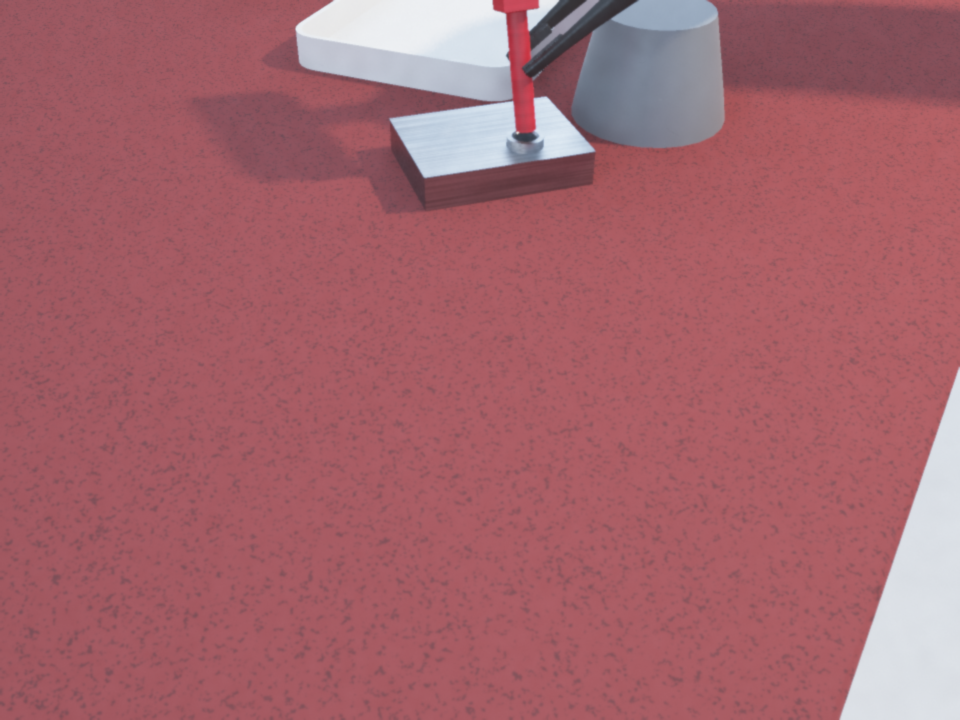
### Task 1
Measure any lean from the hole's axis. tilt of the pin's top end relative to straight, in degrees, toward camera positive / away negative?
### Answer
-13°
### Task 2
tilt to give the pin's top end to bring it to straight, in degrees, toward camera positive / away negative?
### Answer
+13°
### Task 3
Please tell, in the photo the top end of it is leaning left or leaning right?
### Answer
left
